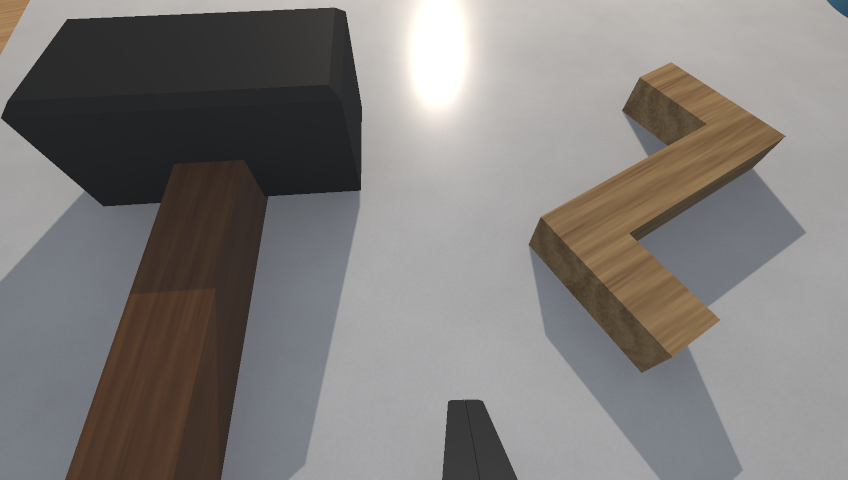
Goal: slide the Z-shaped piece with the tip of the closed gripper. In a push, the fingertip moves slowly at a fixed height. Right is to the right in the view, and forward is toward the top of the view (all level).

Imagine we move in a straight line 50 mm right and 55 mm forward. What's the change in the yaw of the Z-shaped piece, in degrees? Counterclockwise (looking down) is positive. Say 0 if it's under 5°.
0

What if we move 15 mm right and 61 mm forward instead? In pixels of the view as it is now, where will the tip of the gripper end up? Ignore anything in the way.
(500, 209)

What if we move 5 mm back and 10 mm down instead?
(462, 434)
